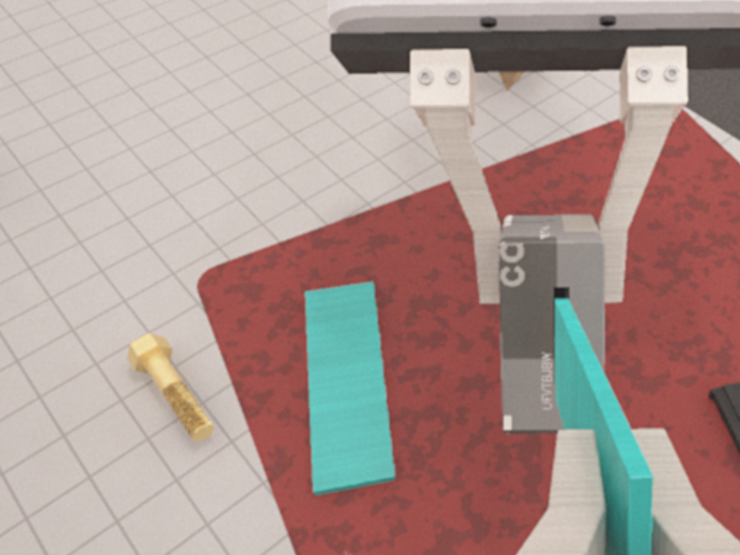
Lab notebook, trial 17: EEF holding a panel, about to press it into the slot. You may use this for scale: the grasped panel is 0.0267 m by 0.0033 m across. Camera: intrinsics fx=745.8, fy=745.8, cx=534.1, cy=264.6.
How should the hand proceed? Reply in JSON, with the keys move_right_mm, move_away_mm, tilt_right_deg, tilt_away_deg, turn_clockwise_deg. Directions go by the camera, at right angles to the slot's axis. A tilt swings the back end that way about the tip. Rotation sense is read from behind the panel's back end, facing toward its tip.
{"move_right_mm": 0.4, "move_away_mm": 1.1, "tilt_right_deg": -6, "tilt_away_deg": -1, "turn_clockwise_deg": 0}
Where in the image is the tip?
(561, 349)
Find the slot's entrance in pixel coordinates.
(561, 336)
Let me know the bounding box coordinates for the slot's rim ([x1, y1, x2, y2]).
[553, 286, 569, 383]
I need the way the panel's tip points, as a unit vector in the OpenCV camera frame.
[-0.10, -0.25, 0.96]
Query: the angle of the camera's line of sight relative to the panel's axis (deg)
22 deg
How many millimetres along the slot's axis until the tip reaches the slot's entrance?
13 mm
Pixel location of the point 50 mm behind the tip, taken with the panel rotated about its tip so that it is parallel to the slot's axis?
(570, 445)
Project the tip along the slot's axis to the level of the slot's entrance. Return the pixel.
(560, 332)
